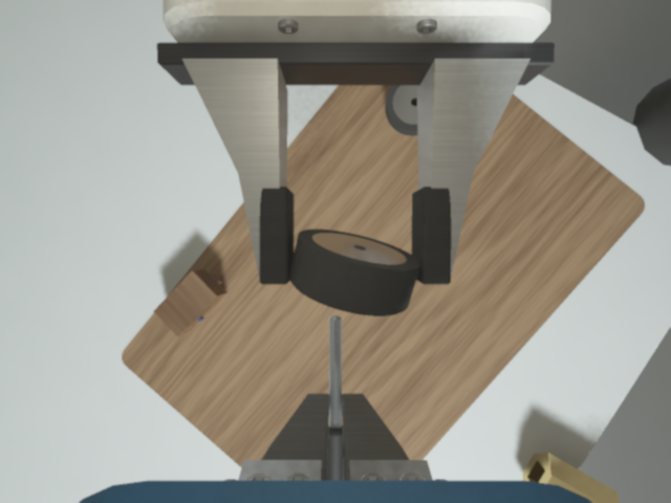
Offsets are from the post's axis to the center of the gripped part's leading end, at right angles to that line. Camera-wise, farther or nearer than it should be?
Farther

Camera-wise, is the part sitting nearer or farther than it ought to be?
farther

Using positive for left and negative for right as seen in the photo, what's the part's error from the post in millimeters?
-3.8 mm

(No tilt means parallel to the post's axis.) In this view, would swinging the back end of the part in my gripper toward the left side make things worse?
No

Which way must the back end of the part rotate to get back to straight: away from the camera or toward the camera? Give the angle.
Away from the camera, 12°

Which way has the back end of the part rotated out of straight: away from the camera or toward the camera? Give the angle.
Toward the camera, 12°

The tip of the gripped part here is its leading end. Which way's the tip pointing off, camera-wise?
Away from the camera.
